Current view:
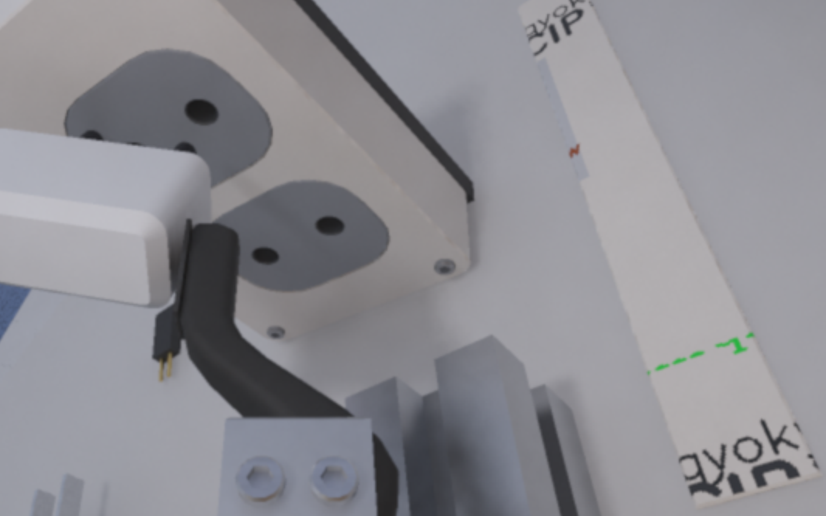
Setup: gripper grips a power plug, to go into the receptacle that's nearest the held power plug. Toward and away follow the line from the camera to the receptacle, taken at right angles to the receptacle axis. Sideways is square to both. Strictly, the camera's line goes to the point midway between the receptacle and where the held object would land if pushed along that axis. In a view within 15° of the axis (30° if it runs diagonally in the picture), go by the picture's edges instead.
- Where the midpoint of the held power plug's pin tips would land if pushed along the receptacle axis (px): [143, 136]
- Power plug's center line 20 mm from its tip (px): [95, 192]

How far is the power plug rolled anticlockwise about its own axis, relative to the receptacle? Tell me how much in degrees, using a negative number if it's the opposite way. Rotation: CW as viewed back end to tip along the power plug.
-39

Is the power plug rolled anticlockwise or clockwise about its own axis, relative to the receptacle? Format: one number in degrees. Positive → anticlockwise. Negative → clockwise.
-39

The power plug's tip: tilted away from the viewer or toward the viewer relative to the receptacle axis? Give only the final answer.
Away

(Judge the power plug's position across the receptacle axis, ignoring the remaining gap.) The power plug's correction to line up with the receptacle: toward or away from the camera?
Toward

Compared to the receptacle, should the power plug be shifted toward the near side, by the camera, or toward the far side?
Toward the near side, 2.7 mm.
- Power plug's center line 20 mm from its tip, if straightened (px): [116, 222]

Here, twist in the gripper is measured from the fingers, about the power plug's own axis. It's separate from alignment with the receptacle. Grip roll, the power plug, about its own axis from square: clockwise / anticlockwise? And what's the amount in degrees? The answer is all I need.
3° clockwise

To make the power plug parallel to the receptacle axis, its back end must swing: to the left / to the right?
Right

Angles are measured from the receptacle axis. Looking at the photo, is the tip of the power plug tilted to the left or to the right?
To the right.

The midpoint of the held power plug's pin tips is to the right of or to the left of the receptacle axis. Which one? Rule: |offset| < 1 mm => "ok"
Left

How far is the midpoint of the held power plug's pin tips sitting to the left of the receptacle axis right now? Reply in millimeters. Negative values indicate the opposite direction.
4.4
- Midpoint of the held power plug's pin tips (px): [140, 145]
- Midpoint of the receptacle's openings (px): [167, 133]
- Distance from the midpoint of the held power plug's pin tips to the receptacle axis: 5.1 mm
